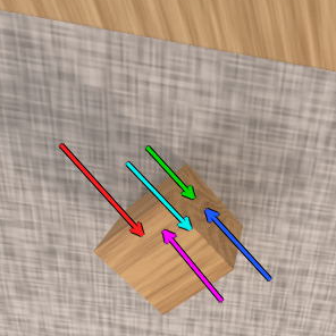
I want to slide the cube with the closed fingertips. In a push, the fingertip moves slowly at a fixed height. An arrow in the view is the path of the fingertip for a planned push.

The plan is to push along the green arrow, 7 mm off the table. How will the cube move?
It slides, and turns clockwise by about 35° (seen from above).
